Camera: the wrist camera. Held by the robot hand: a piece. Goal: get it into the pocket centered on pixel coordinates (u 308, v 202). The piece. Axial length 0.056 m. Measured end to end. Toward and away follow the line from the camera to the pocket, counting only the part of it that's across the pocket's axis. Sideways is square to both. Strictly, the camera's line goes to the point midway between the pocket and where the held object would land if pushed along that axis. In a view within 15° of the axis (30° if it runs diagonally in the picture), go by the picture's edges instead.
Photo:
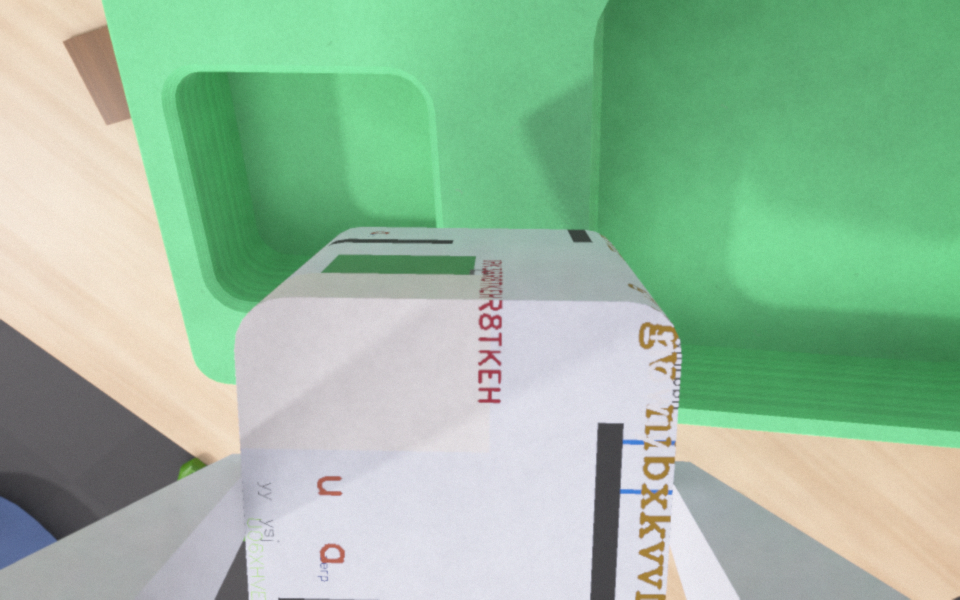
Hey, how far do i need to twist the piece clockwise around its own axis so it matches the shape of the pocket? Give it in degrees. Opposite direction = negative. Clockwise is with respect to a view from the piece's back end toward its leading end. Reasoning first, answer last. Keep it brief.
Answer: Across its leading end, its midline runs from (329, 367) to (613, 371)
Matched to the pocket, that would run from (329, 369) to (614, 369)
So it's rolled about 1° clockwise
So: -1
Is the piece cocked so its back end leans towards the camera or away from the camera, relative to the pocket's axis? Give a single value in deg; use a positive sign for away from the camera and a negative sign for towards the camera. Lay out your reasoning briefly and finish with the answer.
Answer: If it were straight, the piece would be seen about 37° from end-on
It's seen about 18° from end-on
Its back end leans 37 - 18 = 19° towards the camera, so its leading end points away from the camera
So: -19
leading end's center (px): (471, 369)
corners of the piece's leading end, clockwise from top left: (325, 226), (620, 230), (607, 502), (334, 497)
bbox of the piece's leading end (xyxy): [325, 226, 620, 502]
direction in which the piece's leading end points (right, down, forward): [0.02, -0.23, 0.97]
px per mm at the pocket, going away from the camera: 3.9
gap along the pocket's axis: 29.9 mm
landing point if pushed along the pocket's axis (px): (499, 291)
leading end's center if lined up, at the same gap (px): (251, 267)
